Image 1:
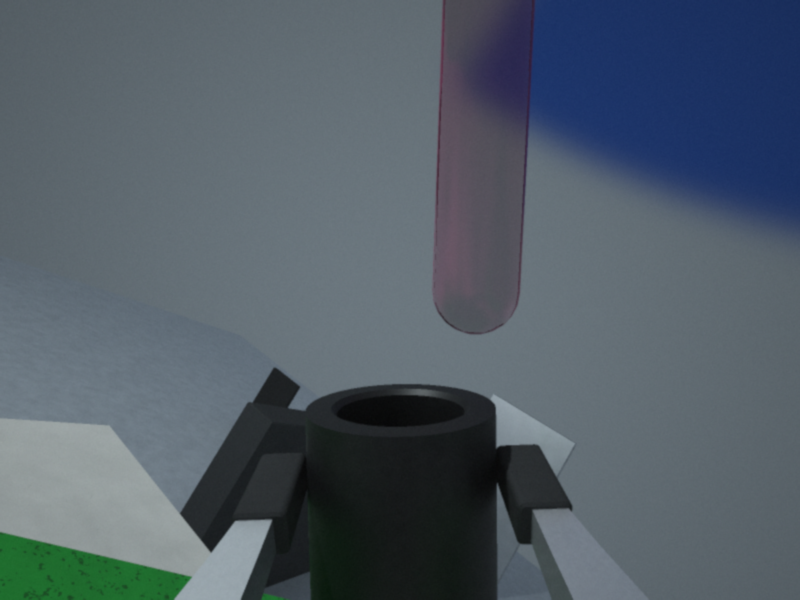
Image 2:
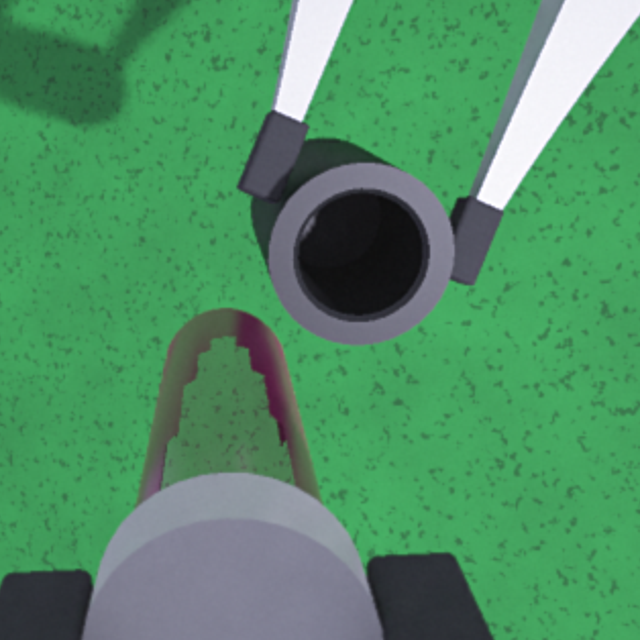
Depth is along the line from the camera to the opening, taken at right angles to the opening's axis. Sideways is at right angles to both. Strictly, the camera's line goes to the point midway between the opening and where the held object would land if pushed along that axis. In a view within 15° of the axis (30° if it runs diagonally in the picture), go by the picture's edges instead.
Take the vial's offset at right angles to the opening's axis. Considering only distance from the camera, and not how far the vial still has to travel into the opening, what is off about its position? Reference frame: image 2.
It is too far from the camera

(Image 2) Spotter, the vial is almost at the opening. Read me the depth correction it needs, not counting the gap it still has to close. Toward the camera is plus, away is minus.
+4 mm

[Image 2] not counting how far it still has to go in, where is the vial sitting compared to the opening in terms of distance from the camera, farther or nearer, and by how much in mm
farther, 4 mm

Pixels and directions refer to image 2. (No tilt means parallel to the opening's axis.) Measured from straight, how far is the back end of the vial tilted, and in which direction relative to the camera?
3°, toward the camera

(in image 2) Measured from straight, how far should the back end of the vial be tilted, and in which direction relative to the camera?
3°, away from the camera

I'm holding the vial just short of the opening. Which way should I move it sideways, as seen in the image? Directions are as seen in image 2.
Right.
